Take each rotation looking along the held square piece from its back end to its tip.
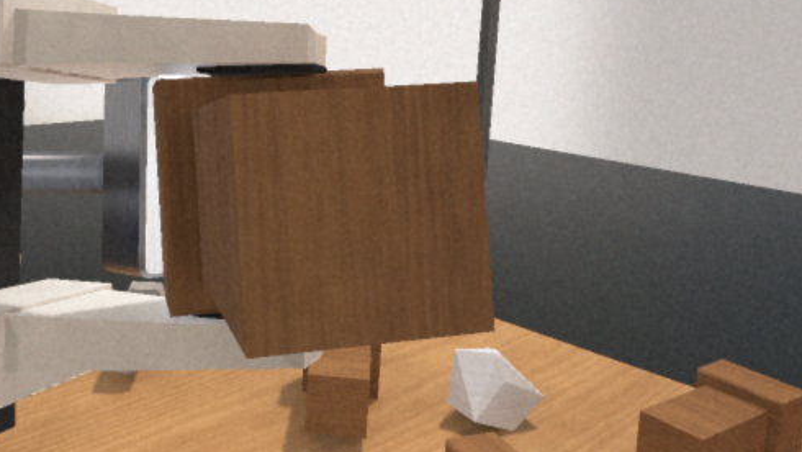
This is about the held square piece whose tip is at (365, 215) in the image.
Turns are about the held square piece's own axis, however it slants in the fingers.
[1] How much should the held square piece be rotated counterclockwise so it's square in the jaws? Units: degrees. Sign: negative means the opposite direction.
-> +4
